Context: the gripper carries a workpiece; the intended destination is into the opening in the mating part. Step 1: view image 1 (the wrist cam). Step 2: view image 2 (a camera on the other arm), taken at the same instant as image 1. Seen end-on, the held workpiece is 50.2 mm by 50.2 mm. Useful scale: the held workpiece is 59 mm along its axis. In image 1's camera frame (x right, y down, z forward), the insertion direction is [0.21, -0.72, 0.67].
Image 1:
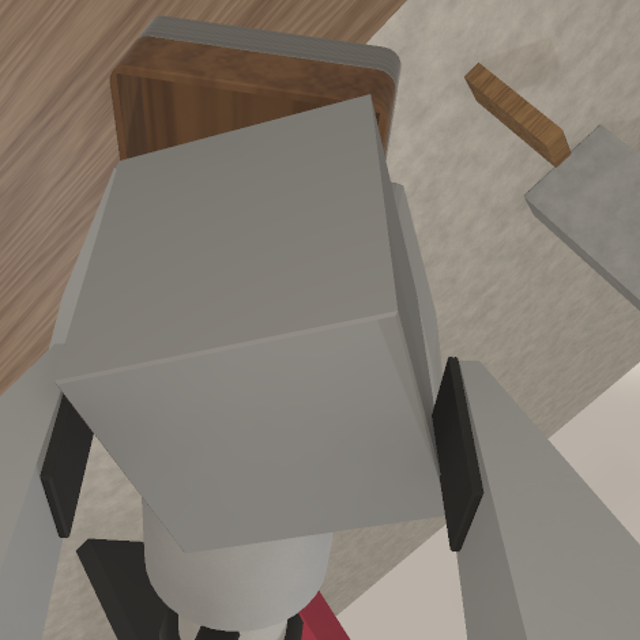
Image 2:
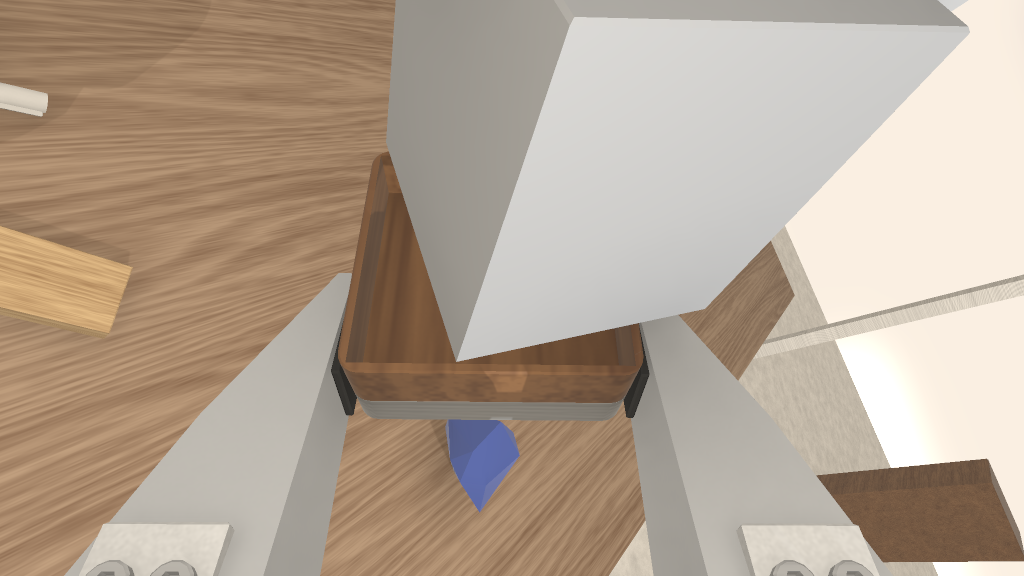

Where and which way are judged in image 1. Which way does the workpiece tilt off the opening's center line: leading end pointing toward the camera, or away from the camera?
Away

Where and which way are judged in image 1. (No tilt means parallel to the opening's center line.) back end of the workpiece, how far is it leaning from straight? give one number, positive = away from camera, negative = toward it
-4°

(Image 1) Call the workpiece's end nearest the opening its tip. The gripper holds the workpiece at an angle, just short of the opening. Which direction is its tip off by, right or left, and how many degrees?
Left, 10 degrees

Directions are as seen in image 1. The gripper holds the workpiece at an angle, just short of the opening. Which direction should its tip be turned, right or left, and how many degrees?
Right, 10 degrees

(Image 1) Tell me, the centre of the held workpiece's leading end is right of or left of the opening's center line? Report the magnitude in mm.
8.9 mm right

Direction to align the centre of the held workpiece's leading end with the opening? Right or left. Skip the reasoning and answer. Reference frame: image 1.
Left

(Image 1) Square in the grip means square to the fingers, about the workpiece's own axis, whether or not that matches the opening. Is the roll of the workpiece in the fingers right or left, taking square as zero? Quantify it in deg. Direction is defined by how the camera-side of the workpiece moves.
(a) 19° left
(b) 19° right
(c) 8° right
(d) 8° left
a

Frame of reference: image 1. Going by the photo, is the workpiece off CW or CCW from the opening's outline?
It's off 19° CCW.

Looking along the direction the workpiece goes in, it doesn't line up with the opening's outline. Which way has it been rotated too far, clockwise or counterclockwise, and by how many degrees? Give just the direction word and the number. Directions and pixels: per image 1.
counterclockwise 19
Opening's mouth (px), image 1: [245, 204]
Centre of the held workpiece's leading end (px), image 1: [279, 231]
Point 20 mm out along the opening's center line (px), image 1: [220, 261]
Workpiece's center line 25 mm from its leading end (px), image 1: [276, 311]
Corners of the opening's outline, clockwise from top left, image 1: [116, 73], [380, 112], [350, 312], [141, 275]
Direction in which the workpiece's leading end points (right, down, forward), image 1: [0.01, -0.73, 0.69]
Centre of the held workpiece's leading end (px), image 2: [541, 225]
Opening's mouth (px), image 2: [493, 248]
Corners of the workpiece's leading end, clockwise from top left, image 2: [385, 144], [599, 130], [703, 310], [455, 363]
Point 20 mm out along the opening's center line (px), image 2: [494, 180]
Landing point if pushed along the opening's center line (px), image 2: [538, 248]
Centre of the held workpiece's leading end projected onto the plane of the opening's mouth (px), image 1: [286, 210]

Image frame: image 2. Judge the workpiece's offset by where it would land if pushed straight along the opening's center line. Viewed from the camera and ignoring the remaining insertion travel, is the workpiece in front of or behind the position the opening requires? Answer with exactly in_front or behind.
behind

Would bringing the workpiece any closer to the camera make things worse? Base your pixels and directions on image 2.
No

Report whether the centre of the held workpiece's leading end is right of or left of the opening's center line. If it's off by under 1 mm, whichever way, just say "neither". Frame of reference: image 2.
Right

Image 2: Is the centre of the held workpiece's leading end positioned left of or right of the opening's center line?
Right
